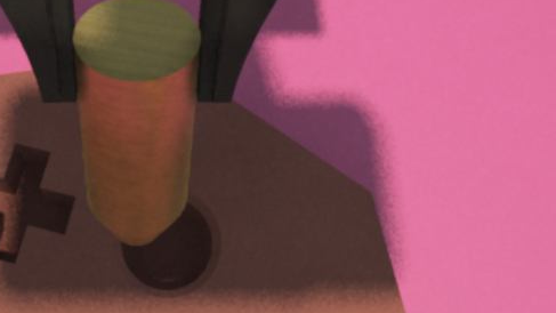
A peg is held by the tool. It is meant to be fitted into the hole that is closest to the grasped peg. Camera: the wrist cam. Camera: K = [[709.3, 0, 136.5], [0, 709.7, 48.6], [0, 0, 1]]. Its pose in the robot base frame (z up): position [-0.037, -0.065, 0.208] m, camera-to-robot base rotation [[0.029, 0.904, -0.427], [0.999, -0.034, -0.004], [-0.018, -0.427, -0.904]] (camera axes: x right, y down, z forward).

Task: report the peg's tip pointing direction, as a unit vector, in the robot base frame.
[0.36, -0.03, -0.93]
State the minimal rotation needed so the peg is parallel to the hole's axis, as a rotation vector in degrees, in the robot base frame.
[2, 21, 0]
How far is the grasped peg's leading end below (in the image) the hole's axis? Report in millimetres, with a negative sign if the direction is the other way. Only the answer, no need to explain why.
-0.4
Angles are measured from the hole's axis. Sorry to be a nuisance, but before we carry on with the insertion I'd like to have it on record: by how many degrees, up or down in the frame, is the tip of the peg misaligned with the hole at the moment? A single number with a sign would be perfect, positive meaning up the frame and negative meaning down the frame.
-21°
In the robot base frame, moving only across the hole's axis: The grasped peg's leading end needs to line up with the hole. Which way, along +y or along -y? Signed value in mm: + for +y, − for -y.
6.3
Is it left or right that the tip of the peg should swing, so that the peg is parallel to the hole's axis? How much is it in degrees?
Right, 1°
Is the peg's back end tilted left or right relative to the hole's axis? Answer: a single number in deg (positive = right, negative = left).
1
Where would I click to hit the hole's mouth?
(166, 240)
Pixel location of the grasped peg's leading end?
(136, 224)
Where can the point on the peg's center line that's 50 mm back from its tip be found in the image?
(136, 41)
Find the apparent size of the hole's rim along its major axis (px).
94 px
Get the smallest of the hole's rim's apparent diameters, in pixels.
92 px
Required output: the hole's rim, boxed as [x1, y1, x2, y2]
[121, 195, 212, 288]
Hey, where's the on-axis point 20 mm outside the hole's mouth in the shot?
(168, 221)
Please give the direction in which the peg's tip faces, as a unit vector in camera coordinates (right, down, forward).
[0.00, 0.72, 0.69]
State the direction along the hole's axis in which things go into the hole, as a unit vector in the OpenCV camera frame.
[0.02, 0.43, 0.90]
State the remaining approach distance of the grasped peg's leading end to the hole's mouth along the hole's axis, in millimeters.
Unclear from nearly end-on: probably 4 to 21 mm. A look from the side would help.
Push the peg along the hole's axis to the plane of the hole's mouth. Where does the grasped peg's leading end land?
(138, 238)
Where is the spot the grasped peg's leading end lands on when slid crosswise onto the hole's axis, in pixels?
(168, 226)
